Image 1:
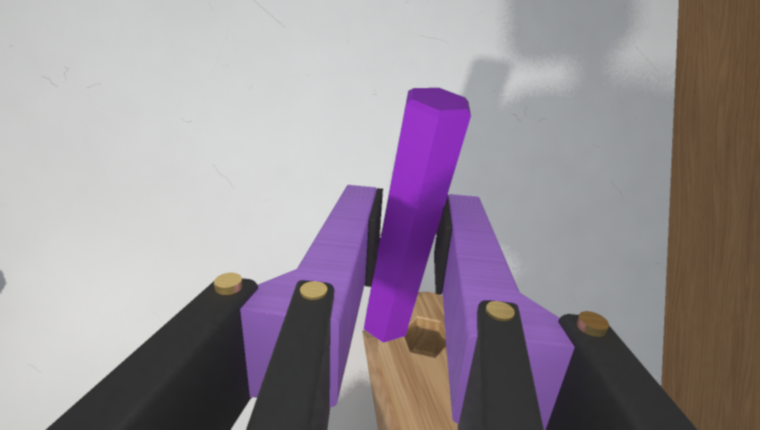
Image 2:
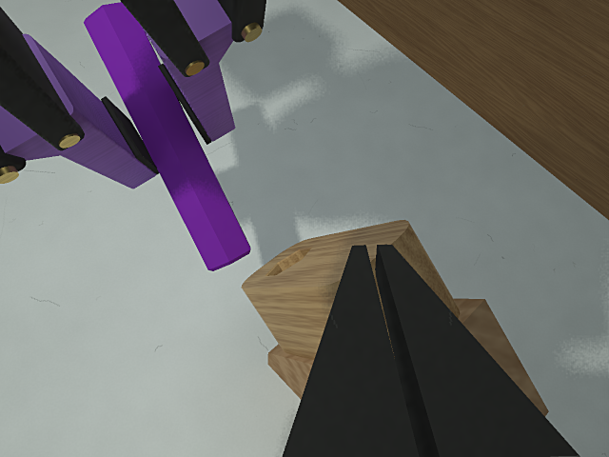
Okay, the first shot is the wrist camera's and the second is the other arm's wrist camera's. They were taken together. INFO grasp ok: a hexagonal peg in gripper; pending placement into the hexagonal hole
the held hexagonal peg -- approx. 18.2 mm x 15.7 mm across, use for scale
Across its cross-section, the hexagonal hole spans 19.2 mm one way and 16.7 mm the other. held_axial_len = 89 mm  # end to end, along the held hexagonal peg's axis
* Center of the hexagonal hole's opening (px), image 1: (425, 336)
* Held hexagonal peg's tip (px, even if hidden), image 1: (385, 324)
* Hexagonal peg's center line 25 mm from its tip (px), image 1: (395, 279)
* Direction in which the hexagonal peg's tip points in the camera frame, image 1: [-0.14, 0.78, 0.61]
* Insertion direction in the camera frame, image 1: [-0.02, 0.77, 0.64]
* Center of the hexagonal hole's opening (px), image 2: (288, 261)
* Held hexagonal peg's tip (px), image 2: (231, 261)
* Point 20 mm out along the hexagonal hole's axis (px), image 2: (258, 214)
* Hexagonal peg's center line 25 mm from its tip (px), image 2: (198, 195)
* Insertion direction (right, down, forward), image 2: [0.52, 0.84, 0.17]
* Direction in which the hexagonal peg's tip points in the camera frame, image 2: [0.43, 0.90, 0.11]
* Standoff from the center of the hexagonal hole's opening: 11.9 mm
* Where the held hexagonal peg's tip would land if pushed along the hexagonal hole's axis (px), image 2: (250, 289)
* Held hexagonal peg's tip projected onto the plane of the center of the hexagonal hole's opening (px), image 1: (384, 342)
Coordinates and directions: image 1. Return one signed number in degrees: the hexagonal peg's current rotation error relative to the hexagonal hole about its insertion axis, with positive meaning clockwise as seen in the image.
22.9
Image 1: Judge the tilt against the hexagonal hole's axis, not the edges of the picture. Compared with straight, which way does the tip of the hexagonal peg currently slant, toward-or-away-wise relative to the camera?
Toward the camera
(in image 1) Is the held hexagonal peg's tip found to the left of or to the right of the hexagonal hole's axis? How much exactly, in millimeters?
Left, 16.3 mm
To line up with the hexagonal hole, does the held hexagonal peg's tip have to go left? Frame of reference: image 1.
No
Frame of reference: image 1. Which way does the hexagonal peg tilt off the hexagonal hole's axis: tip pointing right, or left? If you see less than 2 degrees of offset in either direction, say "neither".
Left
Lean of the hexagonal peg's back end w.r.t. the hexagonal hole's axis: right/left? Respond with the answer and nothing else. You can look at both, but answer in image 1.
Right
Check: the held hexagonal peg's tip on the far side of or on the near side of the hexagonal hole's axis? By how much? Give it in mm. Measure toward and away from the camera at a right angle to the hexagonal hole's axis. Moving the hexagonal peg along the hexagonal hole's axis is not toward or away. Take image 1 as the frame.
Near side, 5.3 mm
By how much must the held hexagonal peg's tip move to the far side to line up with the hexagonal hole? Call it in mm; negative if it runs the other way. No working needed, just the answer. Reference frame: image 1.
5.3
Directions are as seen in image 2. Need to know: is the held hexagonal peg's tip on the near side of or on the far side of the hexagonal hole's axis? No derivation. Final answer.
Near side
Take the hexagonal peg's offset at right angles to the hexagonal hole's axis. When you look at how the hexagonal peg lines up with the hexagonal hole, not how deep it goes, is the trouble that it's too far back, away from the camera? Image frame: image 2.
No
